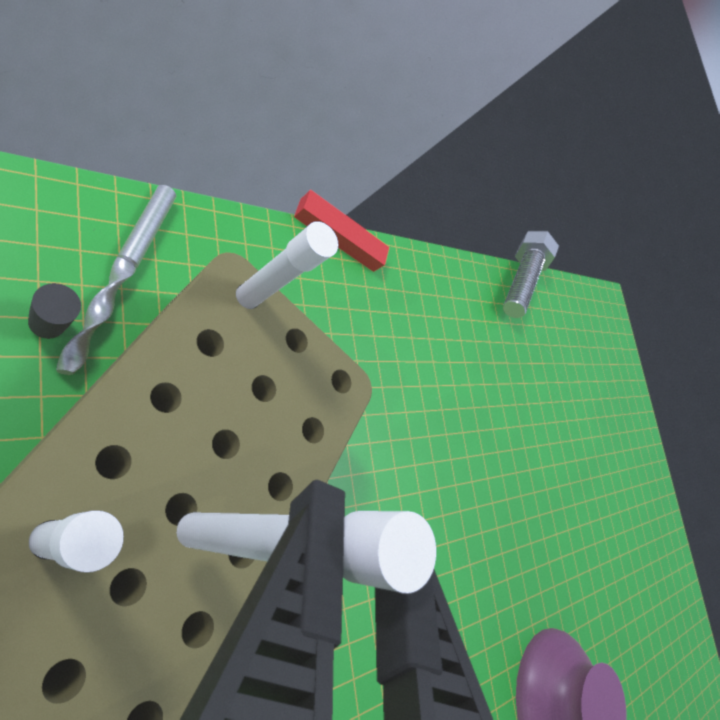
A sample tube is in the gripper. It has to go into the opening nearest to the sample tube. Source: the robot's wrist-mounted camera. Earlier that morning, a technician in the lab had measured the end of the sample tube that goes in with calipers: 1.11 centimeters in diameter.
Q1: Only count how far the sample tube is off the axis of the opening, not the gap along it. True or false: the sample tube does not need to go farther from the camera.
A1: False
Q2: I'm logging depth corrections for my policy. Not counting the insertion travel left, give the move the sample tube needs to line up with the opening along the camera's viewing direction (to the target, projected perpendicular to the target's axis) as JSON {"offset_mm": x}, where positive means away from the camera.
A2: {"offset_mm": 2.9}
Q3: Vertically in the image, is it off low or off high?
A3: Low
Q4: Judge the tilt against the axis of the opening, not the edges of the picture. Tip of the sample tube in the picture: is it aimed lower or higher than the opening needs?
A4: higher
